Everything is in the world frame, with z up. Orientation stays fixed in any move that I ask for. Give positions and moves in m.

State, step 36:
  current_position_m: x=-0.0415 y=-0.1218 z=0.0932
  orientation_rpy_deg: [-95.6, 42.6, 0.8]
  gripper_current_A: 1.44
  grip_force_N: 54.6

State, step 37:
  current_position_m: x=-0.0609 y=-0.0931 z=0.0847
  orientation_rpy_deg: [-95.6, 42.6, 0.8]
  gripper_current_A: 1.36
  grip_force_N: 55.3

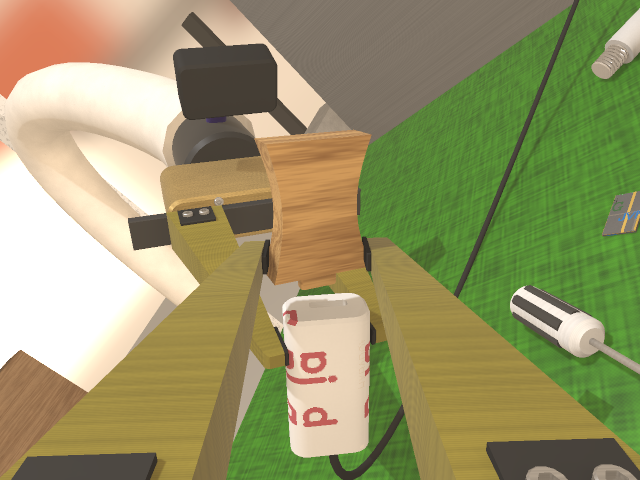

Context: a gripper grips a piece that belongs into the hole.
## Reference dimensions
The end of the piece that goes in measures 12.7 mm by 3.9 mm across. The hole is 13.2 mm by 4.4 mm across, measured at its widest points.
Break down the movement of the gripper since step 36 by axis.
x=-0.0194 y=0.0287 z=-0.0085
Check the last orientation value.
[-95.6, 42.6, 0.8]
